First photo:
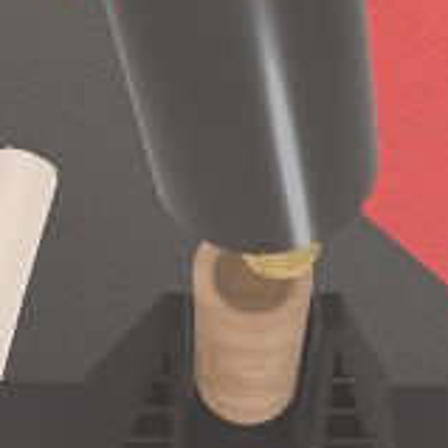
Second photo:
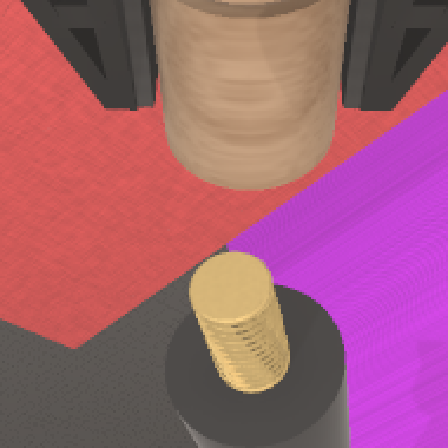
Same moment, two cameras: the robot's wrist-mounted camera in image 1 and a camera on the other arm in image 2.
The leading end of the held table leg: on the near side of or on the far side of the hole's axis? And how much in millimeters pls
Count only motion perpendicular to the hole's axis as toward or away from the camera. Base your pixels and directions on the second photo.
near side, 6.3 mm
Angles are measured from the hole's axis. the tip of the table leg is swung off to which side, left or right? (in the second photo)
left
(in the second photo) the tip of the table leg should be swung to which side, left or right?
right
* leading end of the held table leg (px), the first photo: (280, 242)
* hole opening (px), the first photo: (253, 271)
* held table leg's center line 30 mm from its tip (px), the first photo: (252, 87)
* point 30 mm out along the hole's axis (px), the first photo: (262, 146)
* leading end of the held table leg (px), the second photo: (229, 285)
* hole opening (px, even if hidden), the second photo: (249, 124)
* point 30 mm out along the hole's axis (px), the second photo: (249, 287)
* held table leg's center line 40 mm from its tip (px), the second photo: (273, 423)
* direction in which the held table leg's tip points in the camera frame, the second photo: [-0.17, -0.55, -0.81]
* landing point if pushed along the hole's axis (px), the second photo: (225, 174)
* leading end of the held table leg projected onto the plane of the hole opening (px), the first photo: (272, 315)
